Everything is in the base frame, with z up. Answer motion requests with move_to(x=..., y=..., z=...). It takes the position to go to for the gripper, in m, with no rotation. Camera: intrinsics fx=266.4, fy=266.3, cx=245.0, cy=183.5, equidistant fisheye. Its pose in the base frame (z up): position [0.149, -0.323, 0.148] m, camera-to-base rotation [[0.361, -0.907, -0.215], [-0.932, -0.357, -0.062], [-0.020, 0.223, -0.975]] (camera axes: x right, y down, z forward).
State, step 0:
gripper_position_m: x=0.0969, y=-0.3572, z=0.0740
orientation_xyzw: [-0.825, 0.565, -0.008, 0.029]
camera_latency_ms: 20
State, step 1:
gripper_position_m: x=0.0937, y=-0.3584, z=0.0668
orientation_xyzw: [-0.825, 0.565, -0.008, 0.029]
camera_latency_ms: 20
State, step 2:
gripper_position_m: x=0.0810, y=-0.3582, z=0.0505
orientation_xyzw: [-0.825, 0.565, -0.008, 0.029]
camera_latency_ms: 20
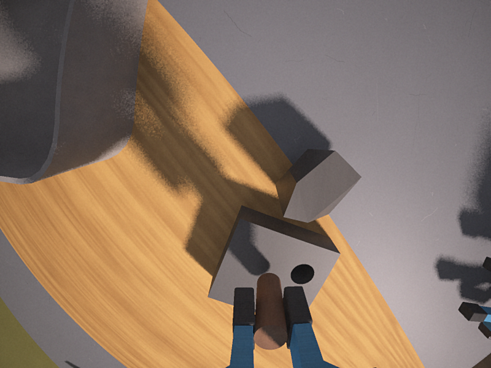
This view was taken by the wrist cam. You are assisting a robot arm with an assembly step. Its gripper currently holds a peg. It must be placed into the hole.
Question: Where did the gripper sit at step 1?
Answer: x=0.0937, y=-0.3584, z=0.0668
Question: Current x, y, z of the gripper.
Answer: x=0.0810, y=-0.3582, z=0.0505
